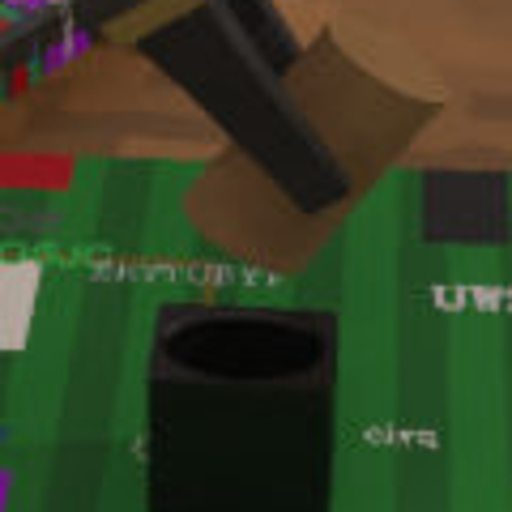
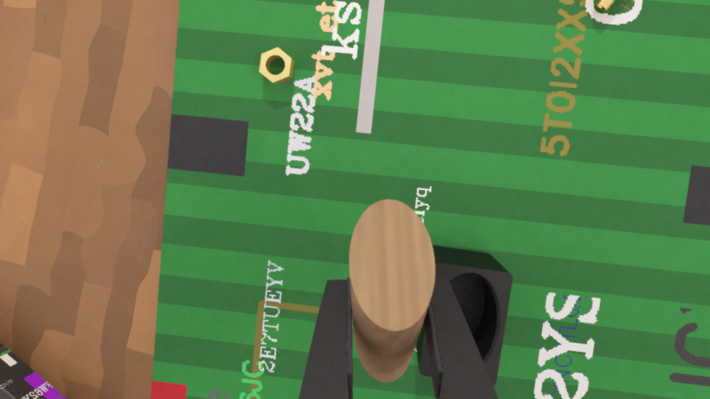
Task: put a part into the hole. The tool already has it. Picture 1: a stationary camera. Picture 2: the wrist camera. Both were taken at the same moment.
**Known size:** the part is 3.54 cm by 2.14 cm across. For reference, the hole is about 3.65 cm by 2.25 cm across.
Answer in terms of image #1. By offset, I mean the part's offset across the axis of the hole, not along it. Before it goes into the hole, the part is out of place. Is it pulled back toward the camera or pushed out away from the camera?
Pushed out

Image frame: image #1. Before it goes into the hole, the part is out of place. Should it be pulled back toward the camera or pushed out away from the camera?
Pulled back

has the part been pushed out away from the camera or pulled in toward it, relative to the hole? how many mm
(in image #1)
pushed out away from the camera, 29.1 mm

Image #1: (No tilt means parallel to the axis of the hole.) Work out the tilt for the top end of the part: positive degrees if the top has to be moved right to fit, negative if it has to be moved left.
-34°

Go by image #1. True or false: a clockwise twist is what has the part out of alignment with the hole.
False

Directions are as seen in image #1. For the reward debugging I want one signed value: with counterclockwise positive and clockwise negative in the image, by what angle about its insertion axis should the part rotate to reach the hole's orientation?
-10°
